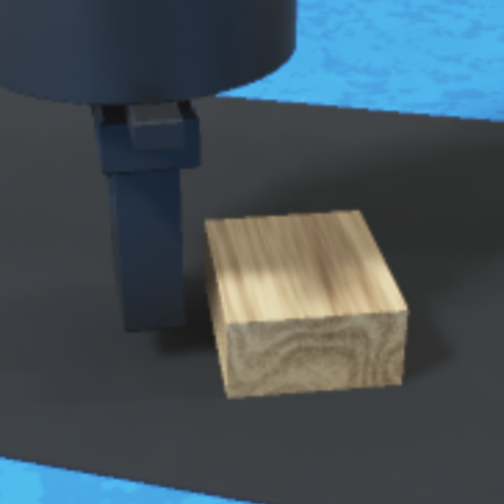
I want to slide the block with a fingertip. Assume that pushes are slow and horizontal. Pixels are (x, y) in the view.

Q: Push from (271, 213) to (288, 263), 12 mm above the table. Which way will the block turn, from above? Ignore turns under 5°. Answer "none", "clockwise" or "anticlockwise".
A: none

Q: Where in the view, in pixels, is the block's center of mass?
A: (297, 298)

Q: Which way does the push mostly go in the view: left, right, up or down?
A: down
